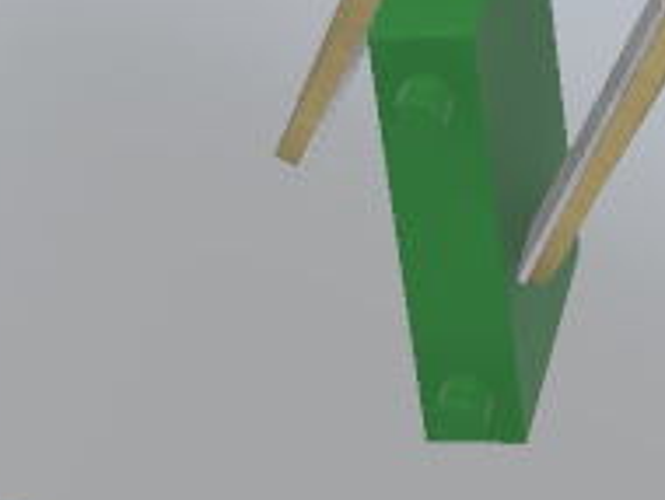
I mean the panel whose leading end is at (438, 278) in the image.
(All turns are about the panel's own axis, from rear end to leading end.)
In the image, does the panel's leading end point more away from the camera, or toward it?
Toward
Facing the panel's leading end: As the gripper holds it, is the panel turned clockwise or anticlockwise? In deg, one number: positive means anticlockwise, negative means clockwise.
32
